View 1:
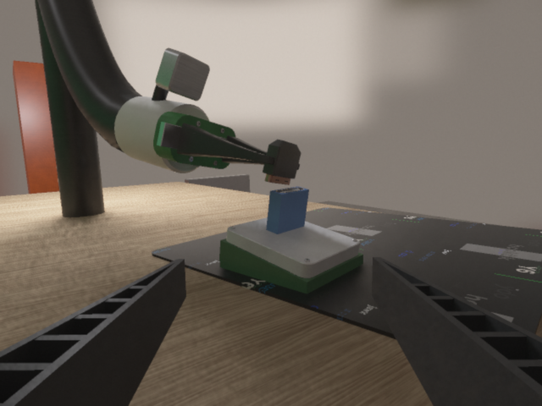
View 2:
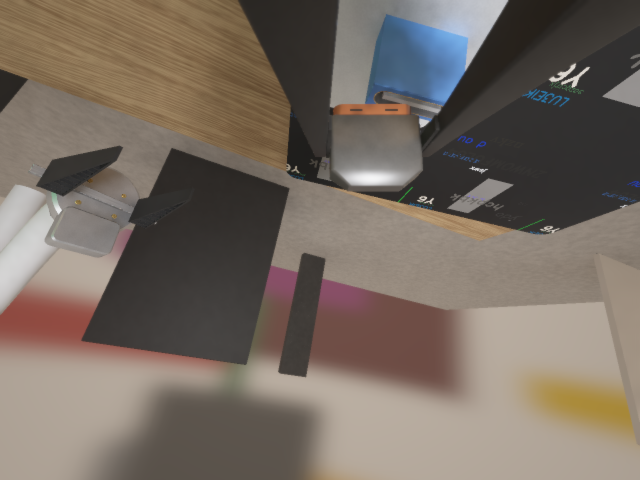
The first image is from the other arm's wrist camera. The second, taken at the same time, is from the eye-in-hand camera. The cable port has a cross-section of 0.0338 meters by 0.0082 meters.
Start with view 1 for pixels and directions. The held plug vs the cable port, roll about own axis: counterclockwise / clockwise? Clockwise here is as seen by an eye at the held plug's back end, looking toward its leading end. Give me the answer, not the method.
Counterclockwise
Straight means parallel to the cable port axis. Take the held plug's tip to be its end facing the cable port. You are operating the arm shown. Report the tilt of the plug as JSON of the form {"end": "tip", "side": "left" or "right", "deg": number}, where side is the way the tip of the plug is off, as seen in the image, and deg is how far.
{"end": "tip", "side": "left", "deg": 7.3}
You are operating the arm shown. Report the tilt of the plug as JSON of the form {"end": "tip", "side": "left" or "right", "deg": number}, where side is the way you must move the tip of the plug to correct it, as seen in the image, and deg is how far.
{"end": "tip", "side": "right", "deg": 7.3}
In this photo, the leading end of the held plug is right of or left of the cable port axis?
Left
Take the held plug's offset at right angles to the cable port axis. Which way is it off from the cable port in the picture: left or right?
Left
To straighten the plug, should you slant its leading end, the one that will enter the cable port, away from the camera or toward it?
away
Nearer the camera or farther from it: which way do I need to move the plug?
Farther from it.
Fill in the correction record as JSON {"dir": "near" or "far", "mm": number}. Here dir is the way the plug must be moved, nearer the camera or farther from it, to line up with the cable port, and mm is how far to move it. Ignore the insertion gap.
{"dir": "far", "mm": 12.9}
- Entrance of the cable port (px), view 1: (290, 190)
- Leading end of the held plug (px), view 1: (277, 183)
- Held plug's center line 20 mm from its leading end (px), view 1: (282, 160)
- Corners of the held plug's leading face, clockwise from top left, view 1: (262, 180), (283, 183), (290, 185), (270, 182)
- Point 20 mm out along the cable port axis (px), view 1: (292, 168)
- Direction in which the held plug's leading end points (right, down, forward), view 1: [-0.23, 0.97, 0.12]
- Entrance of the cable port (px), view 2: (411, 105)
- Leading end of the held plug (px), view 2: (371, 109)
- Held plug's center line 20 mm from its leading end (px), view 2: (373, 152)
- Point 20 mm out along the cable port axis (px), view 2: (405, 145)
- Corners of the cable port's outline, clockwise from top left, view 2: (378, 89), (451, 109), (440, 120), (372, 102)
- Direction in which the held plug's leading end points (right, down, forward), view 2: [0.00, -0.98, 0.17]
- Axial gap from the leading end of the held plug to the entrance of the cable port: 7.8 mm
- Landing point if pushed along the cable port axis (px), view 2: (374, 94)
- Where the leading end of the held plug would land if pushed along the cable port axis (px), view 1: (276, 191)
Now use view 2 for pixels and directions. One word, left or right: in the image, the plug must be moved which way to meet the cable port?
right
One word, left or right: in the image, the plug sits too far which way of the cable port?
left
